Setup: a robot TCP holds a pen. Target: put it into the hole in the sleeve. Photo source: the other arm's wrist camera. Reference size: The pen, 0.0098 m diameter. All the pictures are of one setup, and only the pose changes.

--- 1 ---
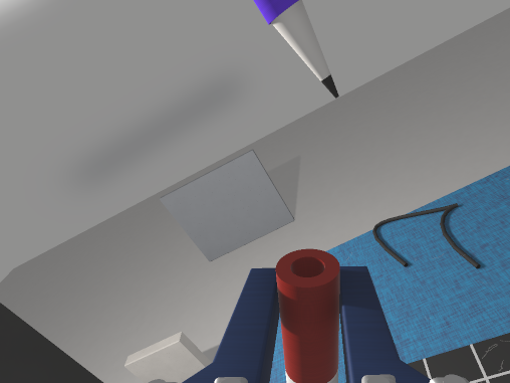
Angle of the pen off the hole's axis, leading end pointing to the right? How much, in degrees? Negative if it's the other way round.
+31.9
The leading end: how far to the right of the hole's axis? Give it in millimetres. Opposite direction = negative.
+9
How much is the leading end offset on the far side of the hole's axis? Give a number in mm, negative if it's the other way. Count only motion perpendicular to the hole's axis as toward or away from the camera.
+5
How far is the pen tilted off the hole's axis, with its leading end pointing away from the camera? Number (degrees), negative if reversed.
-2.2
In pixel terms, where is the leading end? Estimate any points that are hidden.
(337, 97)
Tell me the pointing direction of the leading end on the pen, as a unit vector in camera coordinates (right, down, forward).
[0.55, 0.73, 0.41]

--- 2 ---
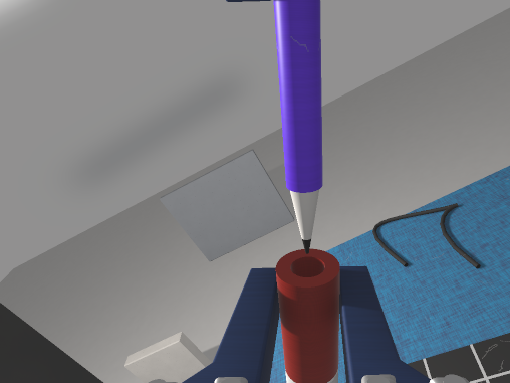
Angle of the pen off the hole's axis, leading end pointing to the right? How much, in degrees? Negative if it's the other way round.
0.0
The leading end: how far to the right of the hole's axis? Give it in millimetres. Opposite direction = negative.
0
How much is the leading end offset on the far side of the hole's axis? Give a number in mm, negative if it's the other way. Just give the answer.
0
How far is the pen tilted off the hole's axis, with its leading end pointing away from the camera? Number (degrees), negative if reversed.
0.0
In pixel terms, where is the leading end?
(307, 253)
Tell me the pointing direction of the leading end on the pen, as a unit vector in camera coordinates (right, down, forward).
[0.02, 0.85, 0.53]

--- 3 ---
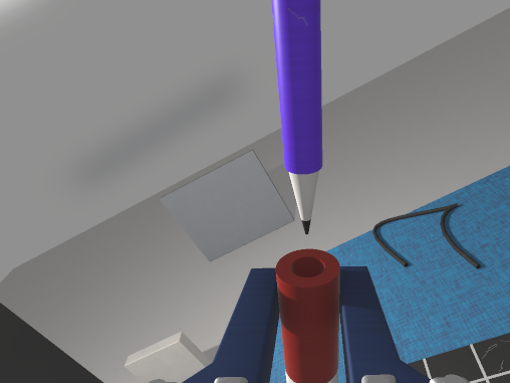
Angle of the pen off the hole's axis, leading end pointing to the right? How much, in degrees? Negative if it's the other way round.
+0.3
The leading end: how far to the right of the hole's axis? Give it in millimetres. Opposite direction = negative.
0
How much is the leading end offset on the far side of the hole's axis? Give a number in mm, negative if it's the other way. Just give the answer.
+2
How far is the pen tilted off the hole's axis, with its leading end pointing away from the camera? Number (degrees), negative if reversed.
+5.7
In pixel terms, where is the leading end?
(306, 233)
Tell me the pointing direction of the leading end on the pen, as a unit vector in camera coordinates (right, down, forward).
[0.03, 0.79, 0.61]

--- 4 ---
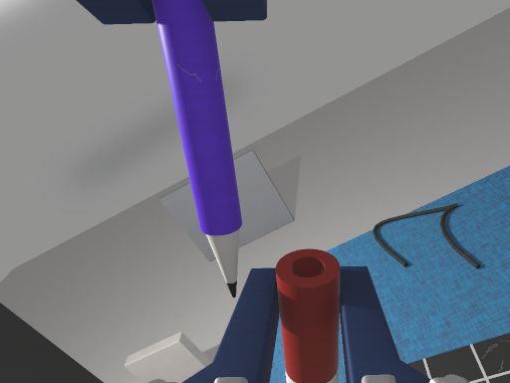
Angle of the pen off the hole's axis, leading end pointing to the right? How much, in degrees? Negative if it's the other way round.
0.0
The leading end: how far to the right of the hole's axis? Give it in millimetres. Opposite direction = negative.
-22
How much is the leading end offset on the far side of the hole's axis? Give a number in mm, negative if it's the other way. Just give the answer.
-12
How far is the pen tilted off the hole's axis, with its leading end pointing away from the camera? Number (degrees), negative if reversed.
0.0
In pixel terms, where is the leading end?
(234, 296)
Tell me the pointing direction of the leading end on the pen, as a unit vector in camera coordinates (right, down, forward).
[0.02, 0.85, 0.53]
